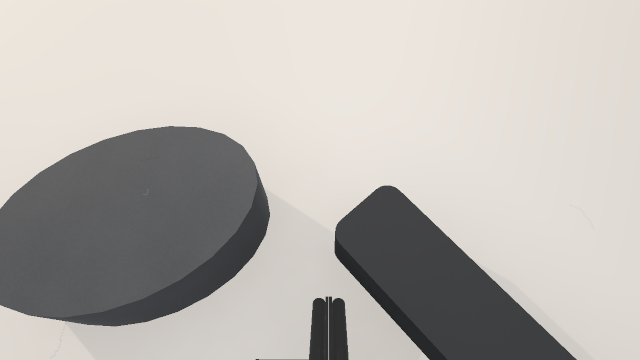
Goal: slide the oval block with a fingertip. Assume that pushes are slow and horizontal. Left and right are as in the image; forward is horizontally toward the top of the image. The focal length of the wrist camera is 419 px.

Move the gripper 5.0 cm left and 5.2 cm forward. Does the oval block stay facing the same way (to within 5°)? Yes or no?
No

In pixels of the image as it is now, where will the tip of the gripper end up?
(187, 172)

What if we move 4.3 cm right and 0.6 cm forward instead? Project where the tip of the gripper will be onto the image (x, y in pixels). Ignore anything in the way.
(469, 306)
